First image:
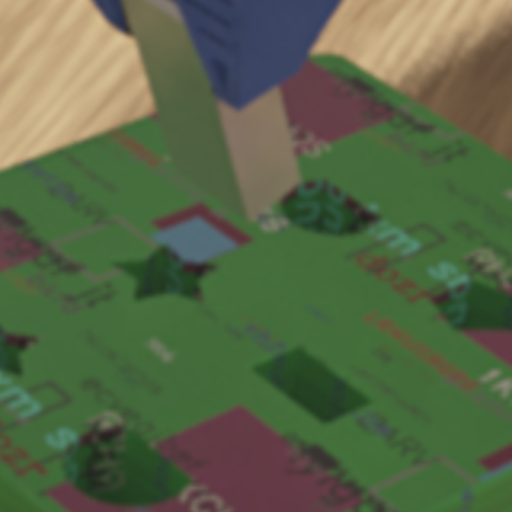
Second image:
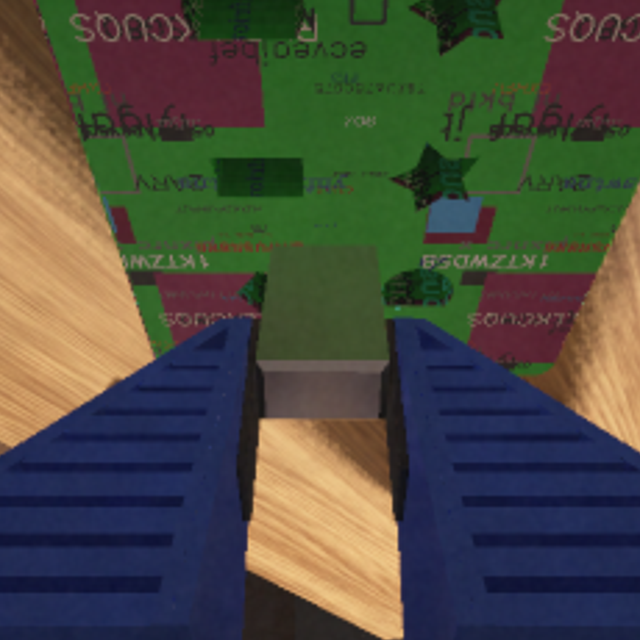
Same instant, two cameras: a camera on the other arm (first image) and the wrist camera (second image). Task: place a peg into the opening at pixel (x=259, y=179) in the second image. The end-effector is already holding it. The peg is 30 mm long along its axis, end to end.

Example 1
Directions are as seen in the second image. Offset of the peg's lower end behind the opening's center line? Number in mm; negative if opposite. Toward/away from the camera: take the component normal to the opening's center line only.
-6.5

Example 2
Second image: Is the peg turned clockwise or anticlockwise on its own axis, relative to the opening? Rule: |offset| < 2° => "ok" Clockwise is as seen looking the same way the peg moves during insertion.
ok

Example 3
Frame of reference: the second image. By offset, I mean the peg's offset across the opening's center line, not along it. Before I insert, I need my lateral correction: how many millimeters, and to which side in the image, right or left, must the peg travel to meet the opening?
10.2 mm, left

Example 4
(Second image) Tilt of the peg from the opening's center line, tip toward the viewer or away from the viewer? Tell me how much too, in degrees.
21.3° away

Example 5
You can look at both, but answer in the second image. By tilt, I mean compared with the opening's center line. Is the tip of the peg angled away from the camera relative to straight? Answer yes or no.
yes

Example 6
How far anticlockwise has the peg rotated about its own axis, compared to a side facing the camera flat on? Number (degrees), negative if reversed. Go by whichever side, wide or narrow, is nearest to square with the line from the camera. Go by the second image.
0.5
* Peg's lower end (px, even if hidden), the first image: [237, 180]
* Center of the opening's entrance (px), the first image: [311, 382]
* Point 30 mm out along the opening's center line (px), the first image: [339, 163]
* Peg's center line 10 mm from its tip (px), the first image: [220, 116]
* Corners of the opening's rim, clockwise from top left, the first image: [249, 365], [299, 344], [374, 399], [324, 422]
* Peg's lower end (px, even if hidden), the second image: [323, 269]
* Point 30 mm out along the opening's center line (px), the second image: [249, 325]
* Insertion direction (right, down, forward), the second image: [0.00, -0.85, 0.53]
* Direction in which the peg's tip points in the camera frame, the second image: [0.01, -0.60, 0.80]
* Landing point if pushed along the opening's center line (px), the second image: [323, 150]
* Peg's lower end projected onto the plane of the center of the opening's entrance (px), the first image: [221, 357]
